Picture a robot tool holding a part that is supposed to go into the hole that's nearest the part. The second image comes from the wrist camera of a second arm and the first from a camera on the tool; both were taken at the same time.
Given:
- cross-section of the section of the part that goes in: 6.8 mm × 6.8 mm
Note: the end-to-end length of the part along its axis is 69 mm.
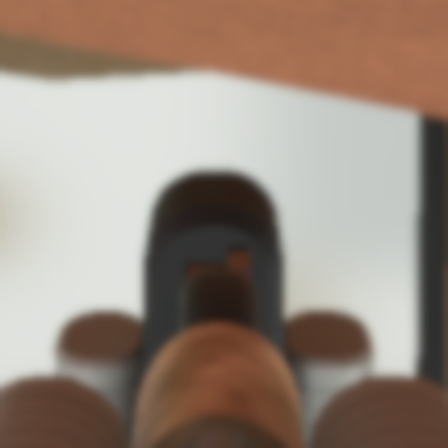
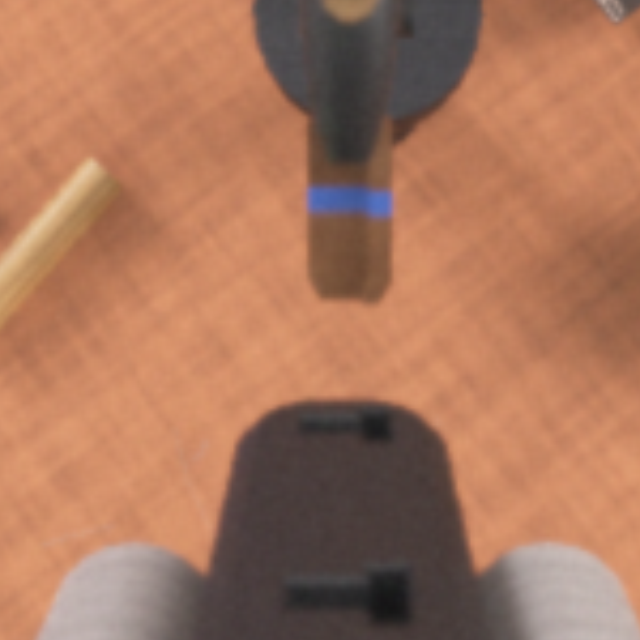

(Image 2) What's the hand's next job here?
Move the part 4 mm towards the camera. Then guide it straight in.
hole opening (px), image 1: (217, 277)
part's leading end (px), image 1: (218, 274)
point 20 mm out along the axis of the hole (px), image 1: (216, 348)
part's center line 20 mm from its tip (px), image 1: (218, 350)
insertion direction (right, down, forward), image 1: [0.00, -0.20, 0.98]
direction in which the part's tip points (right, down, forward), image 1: [0.00, -0.20, 0.98]
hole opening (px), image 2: (346, 423)
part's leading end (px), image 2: (348, 297)
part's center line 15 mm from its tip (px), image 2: (349, 116)
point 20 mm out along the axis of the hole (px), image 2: (346, 179)
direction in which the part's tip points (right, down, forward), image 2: [0.00, 0.98, 0.18]
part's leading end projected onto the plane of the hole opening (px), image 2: (348, 406)
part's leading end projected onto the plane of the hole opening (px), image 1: (218, 245)
